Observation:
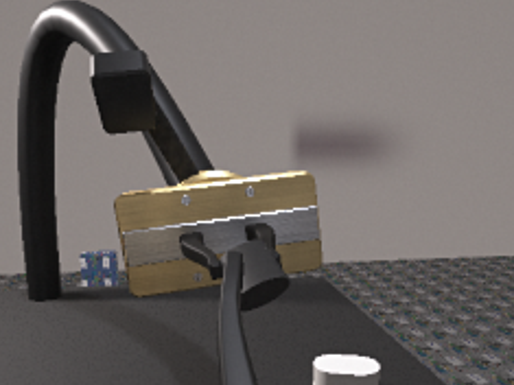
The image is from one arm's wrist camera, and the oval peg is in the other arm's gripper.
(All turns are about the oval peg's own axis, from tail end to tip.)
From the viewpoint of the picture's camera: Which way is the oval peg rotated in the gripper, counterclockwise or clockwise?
Counterclockwise
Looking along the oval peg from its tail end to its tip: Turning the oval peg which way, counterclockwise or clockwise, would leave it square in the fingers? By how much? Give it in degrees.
19.1° counterclockwise
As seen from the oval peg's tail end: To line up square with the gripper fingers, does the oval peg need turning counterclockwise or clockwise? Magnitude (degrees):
19.1° counterclockwise
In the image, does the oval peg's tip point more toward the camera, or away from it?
Toward
